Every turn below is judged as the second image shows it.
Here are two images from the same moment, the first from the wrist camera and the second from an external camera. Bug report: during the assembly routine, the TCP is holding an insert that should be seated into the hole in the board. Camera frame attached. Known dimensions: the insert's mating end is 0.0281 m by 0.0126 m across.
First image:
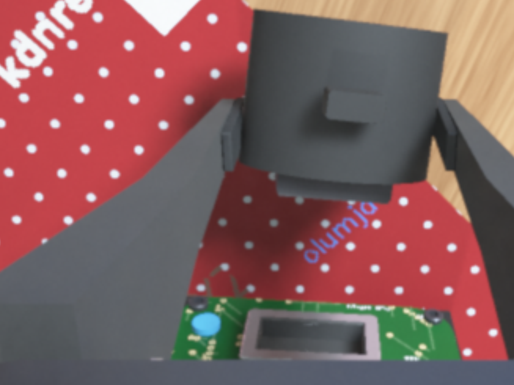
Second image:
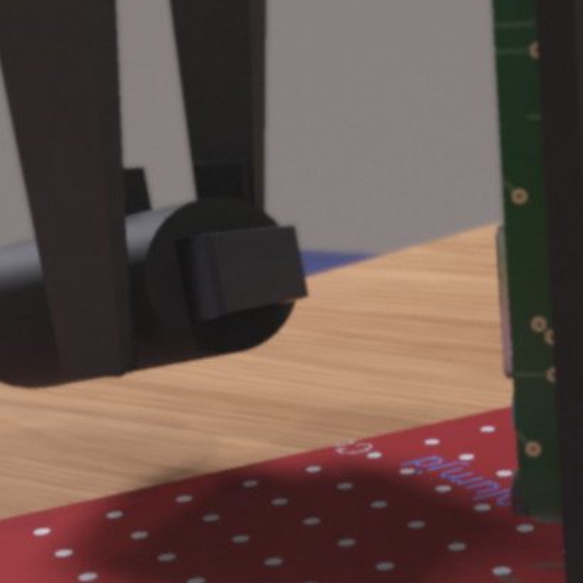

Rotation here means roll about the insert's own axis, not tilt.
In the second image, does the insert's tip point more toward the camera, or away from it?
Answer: toward

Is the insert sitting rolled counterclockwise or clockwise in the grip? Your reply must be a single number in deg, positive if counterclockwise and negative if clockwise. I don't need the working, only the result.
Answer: -8

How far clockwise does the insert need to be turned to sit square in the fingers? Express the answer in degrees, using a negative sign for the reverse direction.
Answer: -8
